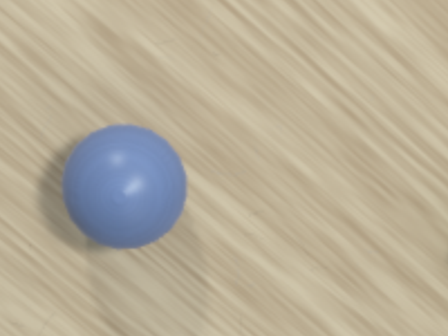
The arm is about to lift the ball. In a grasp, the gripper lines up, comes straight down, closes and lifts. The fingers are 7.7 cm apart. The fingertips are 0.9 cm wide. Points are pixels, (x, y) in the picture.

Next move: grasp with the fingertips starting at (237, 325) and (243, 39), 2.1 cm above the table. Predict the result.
The fingers miss it, and close on air.
